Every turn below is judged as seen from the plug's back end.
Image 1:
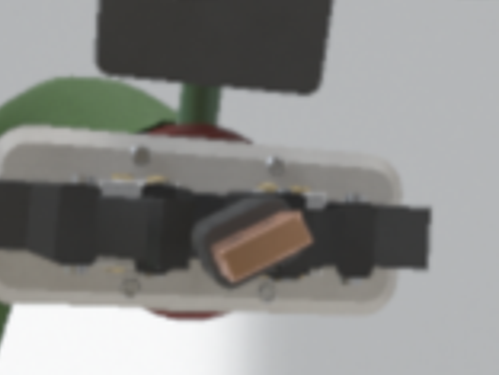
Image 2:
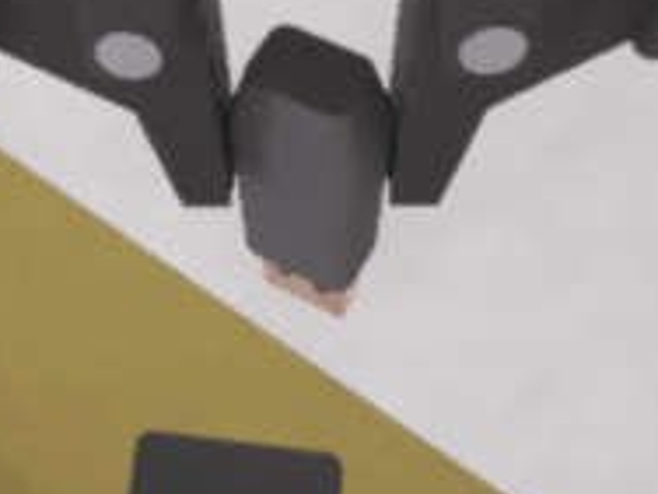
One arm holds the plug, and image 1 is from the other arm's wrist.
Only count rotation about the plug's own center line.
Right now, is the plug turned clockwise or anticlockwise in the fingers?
clockwise
